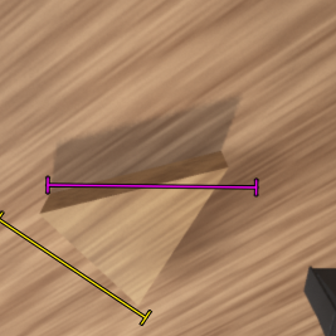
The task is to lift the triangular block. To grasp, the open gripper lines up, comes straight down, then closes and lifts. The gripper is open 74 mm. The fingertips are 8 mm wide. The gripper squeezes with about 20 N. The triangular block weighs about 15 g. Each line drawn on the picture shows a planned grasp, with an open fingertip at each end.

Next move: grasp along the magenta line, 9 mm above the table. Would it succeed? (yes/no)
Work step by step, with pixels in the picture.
Open fingertips: (47, 185) and (256, 187)
Way in: clear.
The fingers overlap it by 6 mm from their tips.
Width at the pads: 45 mm
Once gripped, the pads press on it about 25° from head-on.
Weight: about 15 g
Center of mass: (135, 221), 17 mm horizontally from the middle of where it's gripped
The pads can hold that.
Answer: yes
